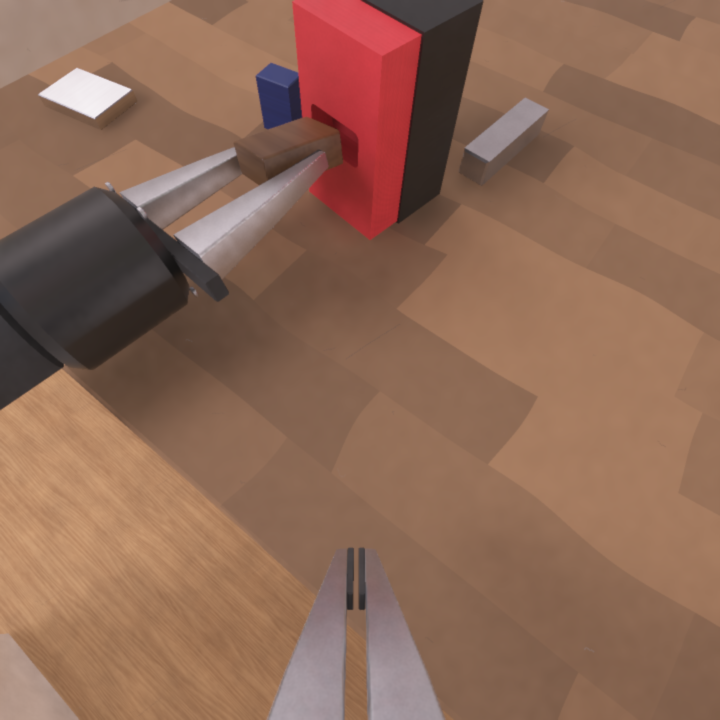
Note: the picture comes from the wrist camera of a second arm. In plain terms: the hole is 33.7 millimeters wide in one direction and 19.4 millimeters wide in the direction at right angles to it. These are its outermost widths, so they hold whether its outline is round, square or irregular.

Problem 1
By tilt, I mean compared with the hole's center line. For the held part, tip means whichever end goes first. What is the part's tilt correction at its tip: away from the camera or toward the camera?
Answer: The tip needs 2° away from the camera.
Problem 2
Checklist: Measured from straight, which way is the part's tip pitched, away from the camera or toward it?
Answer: The tip is pitched 2° toward the camera.
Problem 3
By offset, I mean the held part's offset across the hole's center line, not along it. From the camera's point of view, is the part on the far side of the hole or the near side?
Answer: The far side
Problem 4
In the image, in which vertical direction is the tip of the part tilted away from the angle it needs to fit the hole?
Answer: Down
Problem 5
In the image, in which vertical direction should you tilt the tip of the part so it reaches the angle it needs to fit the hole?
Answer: Up
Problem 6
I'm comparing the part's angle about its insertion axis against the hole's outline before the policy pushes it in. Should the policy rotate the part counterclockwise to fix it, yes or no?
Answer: No.
